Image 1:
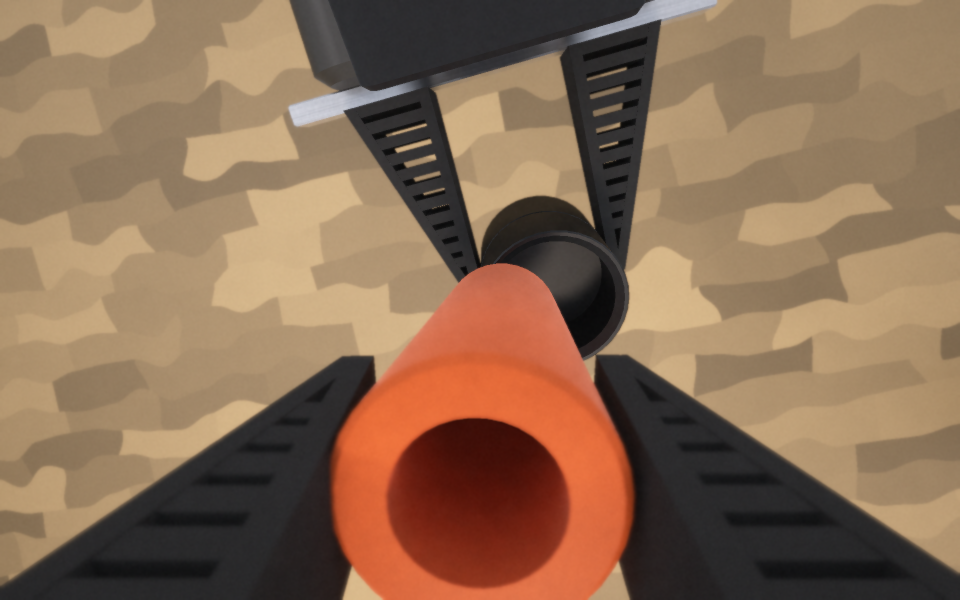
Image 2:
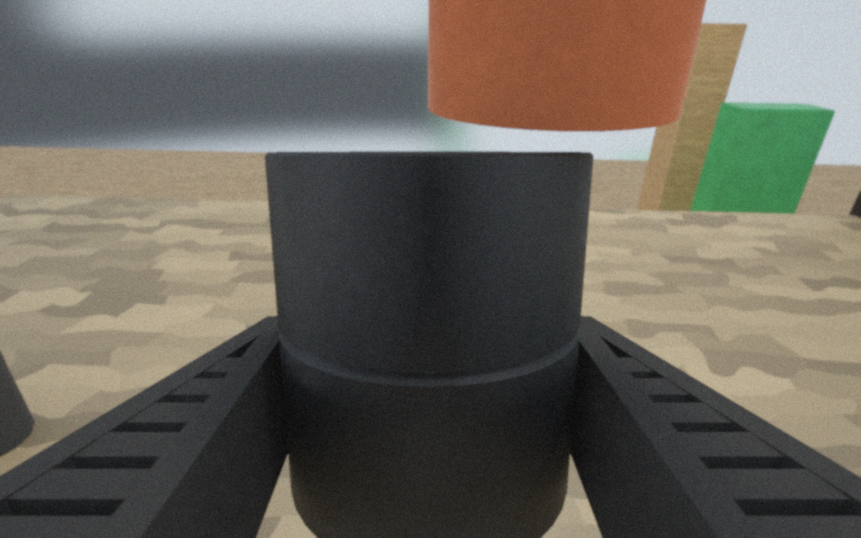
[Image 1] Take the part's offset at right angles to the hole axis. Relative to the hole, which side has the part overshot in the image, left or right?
Left

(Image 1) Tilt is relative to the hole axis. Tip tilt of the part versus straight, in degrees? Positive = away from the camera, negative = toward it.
+14°
